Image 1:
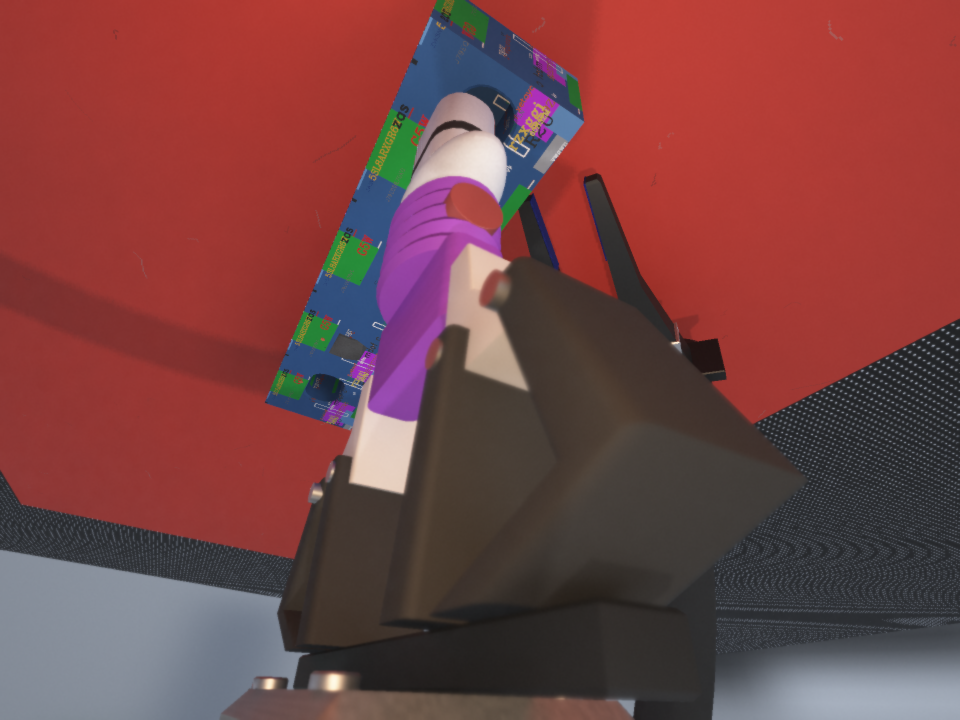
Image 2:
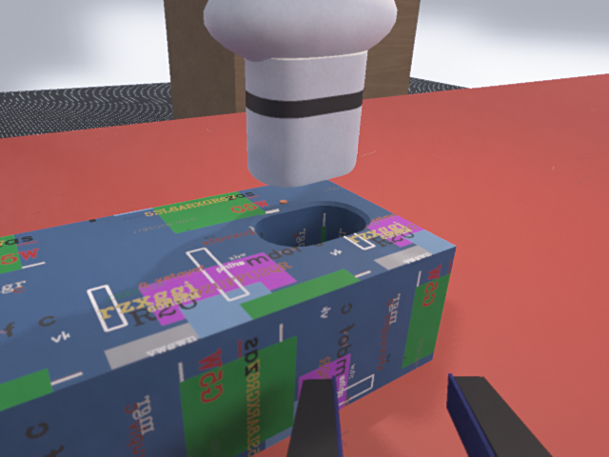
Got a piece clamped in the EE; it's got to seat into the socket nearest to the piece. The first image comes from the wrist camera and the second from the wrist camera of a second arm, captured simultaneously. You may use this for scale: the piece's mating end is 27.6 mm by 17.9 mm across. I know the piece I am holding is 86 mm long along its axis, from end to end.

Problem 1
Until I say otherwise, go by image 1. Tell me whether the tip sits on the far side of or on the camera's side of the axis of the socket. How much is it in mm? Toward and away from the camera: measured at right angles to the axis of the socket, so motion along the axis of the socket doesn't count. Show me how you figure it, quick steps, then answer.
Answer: Image 1: tip at (455, 136), socket at (475, 133)
Image 2: tip at (302, 168), socket at (311, 221)
Let g be the gap along the axis, d the offset away from image 1's camera, and s the offset to the right in image 1
s ≈ -6.0 mm
In image 1 it looks 1.6 mm out along the axis: 0.44 g + 0.9 d + 0.04 s = 1.6
In image 2 it looks 13.0 mm out along the axis: 0.9 g - 0.35 d - 0.24 s = 13.0
Solving: g = 11.5 mm, d = -3.6 mm
Answer: Camera's side, 3.6 mm
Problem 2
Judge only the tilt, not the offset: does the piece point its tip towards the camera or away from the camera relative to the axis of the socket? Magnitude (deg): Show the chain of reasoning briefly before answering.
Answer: Tip at (455, 136)
50 mm back along its center line: (441, 250)
If it were straight, that would be at (434, 238)
The difference has a component of 10.6 px away from the camera
At about 3.39 px/mm, that's 10.6 / 3.39 = 3.1 mm
Its back end leans asin(3.1 / 50) = 4° that way, so its tip points towards the camera
Answer: Towards, 4°
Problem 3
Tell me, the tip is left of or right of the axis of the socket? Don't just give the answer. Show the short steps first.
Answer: Tip at (455, 136), socket at (475, 133)
Gap along the axis ≈ 11.4 mm
Pushed straight in, it lands at (458, 118)
Its miss has a component of 19.1 px left
Scale that way ≈ 3.17 px/mm
Offset = 19.1 / 3.17 = 6.0 mm
Answer: Left
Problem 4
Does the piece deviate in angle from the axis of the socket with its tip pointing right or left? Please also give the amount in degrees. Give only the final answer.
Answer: Left, 2°
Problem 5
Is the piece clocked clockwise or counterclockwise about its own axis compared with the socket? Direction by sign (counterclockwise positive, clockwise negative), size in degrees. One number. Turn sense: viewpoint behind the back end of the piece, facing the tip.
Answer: 0
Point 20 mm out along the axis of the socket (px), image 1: (470, 165)
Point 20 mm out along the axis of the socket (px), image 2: (316, 141)
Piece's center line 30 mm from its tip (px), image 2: (307, 38)
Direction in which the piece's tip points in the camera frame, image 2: [-0.04, 0.86, 0.51]
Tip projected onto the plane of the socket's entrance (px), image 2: (300, 210)
